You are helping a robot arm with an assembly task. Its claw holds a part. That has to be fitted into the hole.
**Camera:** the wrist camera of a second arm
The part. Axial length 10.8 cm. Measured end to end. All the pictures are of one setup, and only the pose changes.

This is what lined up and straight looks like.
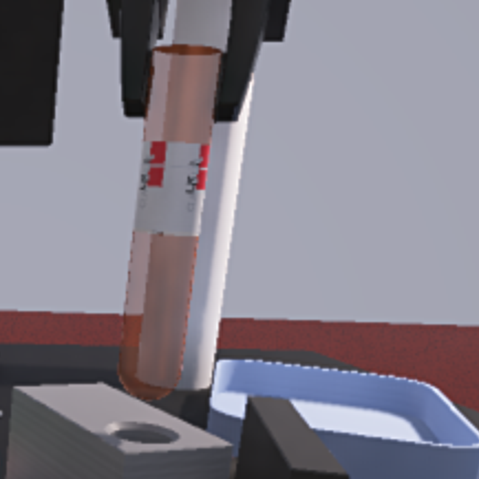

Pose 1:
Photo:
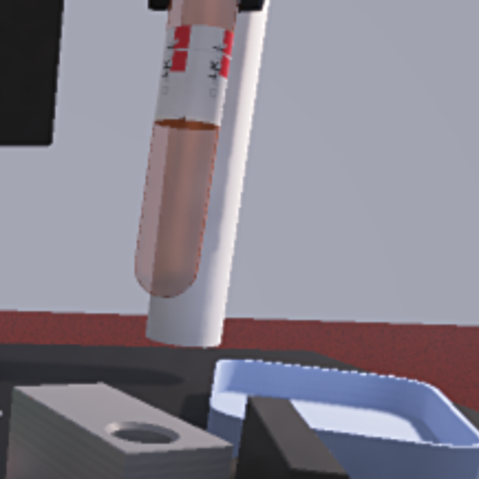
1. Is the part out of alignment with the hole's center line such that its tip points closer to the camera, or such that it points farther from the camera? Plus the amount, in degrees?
Closer, 4 degrees
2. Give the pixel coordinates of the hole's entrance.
[142, 432]
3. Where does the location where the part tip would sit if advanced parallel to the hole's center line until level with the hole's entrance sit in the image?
[145, 429]

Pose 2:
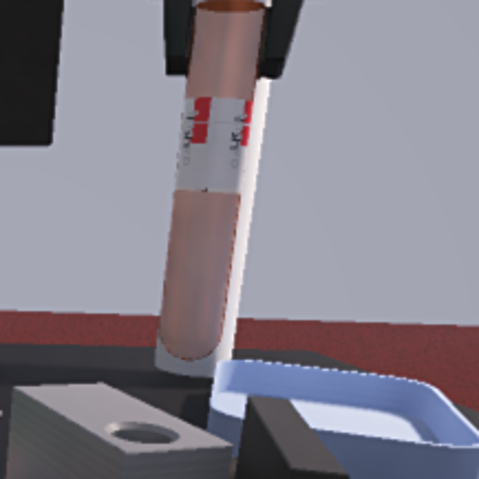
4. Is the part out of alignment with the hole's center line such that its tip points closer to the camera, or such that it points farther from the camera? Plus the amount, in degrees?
0 degrees
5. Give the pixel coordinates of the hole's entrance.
[142, 432]
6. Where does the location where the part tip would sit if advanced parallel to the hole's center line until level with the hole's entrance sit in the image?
[177, 432]

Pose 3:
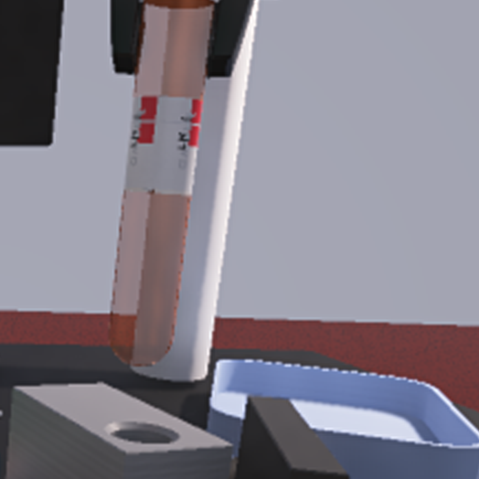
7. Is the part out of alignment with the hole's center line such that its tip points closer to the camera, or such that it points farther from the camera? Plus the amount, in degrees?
0 degrees
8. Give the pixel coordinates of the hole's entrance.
[142, 432]
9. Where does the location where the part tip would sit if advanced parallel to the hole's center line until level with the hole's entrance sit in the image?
[129, 435]

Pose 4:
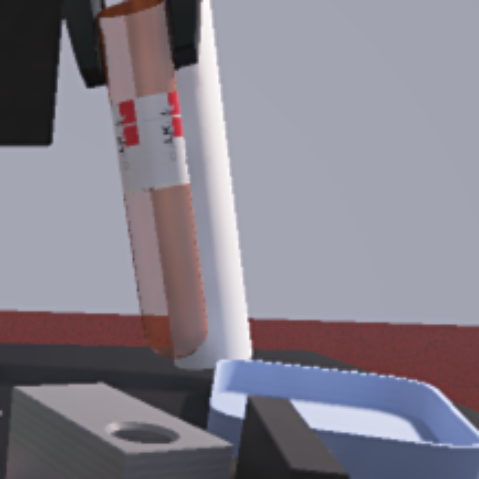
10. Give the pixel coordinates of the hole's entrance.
[142, 432]
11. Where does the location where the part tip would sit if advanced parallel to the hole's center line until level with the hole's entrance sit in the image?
[169, 435]

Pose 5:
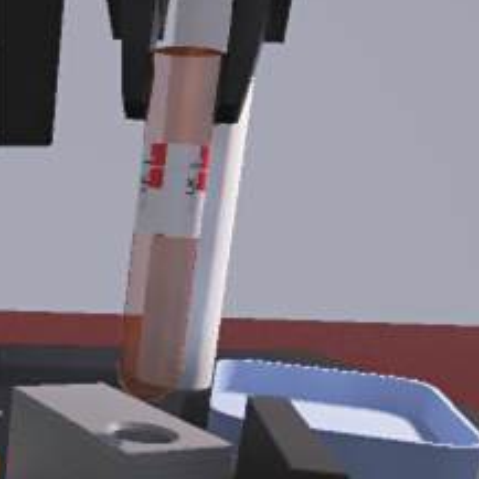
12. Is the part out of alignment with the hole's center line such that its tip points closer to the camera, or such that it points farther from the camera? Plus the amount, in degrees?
0 degrees
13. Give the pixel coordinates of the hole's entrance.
[142, 432]
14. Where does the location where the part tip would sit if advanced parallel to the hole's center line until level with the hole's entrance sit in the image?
[141, 432]
